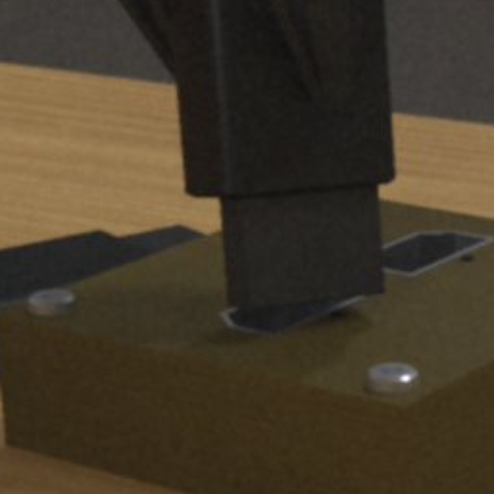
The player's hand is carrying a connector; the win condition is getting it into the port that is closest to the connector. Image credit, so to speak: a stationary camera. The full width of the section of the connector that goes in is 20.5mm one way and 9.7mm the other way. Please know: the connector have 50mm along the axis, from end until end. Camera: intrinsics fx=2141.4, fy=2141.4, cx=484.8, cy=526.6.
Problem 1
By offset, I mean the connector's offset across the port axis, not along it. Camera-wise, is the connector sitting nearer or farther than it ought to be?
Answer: nearer
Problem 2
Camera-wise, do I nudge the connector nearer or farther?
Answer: farther
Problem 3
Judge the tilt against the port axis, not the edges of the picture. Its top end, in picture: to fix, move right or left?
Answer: right
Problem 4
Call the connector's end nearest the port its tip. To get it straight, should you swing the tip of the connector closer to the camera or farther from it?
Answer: farther
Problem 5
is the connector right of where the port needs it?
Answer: yes
